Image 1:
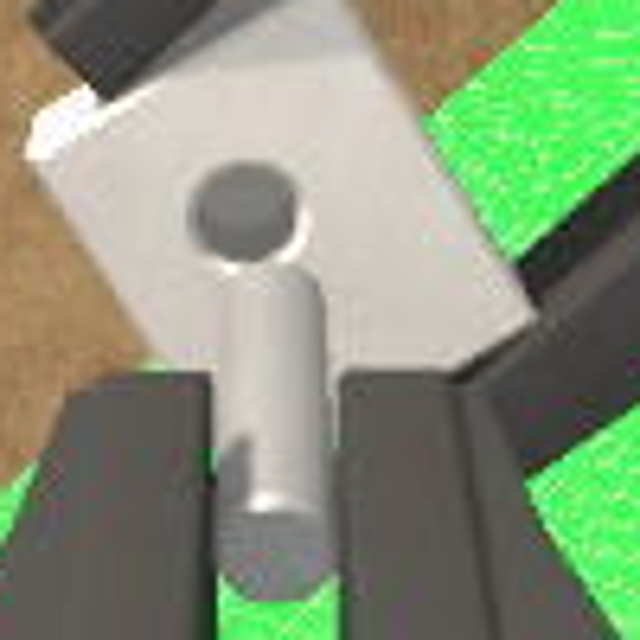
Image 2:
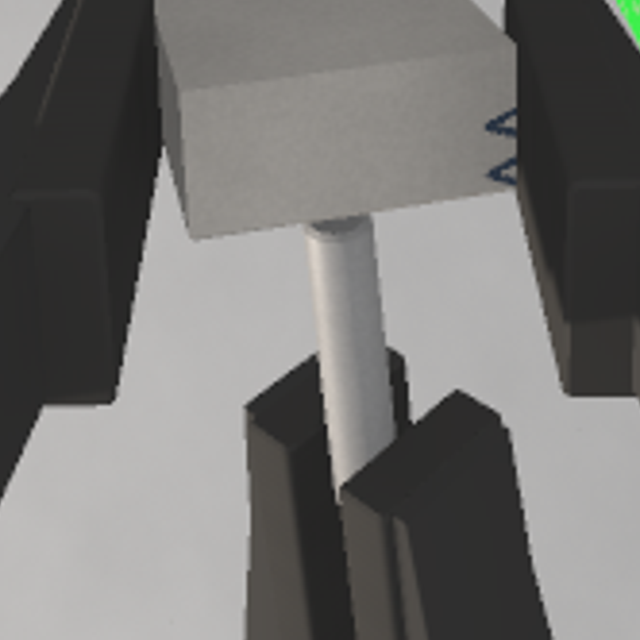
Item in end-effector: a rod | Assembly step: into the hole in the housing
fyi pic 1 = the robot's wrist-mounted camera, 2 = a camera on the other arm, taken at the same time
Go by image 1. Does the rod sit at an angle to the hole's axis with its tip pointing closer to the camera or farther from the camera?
Closer
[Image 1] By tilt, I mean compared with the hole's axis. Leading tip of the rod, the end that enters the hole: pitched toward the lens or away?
Toward the lens
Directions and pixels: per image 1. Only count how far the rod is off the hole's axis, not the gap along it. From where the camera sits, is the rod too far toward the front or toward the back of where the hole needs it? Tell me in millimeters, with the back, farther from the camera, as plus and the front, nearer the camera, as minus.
+5 mm
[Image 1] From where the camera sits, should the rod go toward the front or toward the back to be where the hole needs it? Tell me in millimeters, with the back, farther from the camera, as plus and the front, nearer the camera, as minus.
-5 mm
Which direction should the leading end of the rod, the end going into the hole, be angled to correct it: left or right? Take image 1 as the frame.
left
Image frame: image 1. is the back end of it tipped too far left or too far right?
left
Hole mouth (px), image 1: (247, 218)
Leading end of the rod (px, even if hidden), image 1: (273, 303)
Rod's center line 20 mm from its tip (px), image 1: (275, 419)
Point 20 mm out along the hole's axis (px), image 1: (255, 292)
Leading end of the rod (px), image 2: (336, 216)
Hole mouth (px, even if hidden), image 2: (293, 153)
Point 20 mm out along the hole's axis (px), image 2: (302, 317)
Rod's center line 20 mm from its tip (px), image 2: (353, 363)
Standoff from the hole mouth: 9 mm
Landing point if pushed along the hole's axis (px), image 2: (333, 144)
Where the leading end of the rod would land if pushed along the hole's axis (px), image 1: (269, 270)
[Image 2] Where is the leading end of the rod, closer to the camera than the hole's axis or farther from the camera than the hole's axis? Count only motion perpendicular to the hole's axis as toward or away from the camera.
Farther
